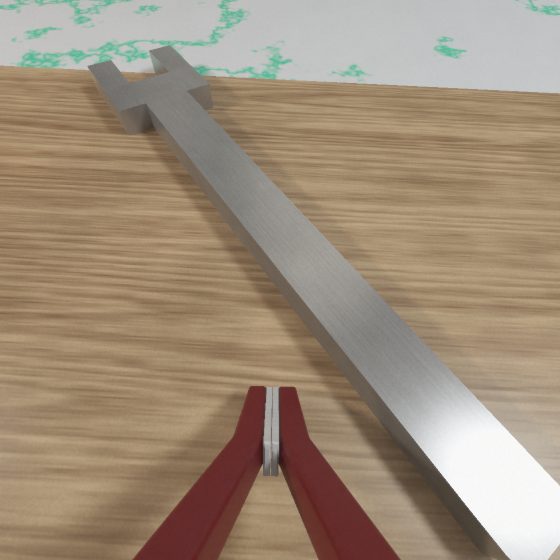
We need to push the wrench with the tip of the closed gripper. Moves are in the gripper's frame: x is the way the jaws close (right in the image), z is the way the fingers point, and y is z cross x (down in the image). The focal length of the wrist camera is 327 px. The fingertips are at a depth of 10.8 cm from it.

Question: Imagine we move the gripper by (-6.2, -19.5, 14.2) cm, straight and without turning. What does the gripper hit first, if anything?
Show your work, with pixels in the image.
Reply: Path of the gripper's tip: (272, 399) to (187, 8)
Height above the table: 0.5 cm to 3.0 cm
After 5.5 cm, a finger hits the wrench at (260, 248).
Answer: The wrench

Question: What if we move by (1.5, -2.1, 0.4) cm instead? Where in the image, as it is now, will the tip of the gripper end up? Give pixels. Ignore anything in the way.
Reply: (317, 336)

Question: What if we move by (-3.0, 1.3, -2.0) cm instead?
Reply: (162, 480)
